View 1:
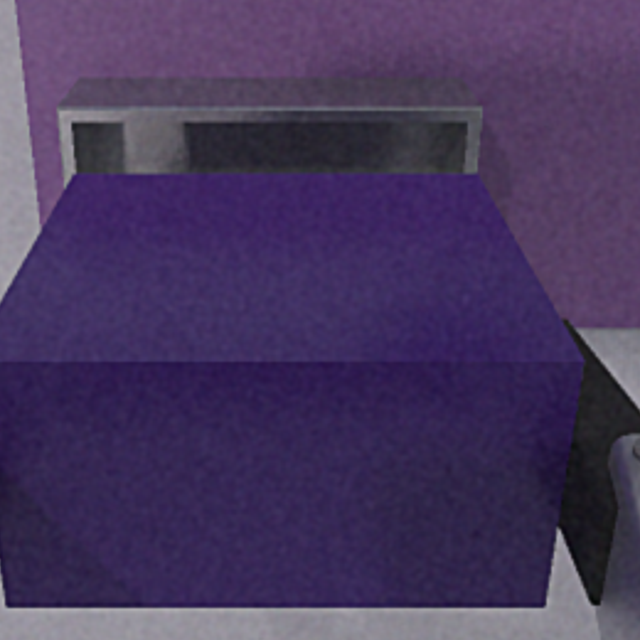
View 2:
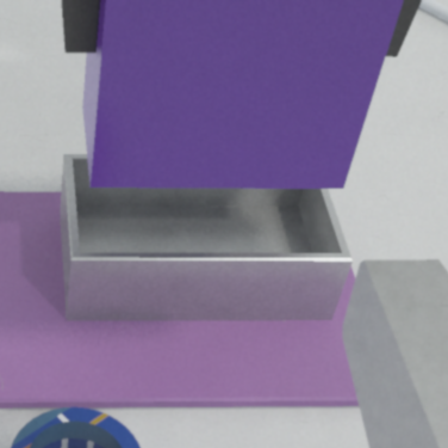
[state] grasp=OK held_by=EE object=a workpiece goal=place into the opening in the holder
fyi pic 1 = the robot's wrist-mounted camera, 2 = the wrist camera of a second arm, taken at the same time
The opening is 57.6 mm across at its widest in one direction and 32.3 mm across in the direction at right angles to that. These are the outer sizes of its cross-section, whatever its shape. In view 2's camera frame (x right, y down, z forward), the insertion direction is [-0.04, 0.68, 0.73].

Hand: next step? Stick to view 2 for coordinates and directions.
It's lined up and straight, so guide it straight in.
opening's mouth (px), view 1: (269, 225)
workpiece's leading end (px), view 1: (275, 269)
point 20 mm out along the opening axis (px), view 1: (269, 279)
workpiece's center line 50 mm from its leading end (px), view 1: (275, 487)
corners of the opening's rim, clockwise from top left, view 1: (71, 121), (468, 121), (450, 320), (89, 320)
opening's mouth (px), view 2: (201, 203)
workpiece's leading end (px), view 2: (208, 147)
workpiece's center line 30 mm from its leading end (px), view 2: (231, 23)
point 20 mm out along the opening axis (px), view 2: (215, 132)
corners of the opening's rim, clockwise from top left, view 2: (72, 158), (311, 160), (342, 253), (79, 252)
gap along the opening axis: 16 mm
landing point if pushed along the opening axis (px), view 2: (197, 202)
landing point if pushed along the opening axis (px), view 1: (275, 227)
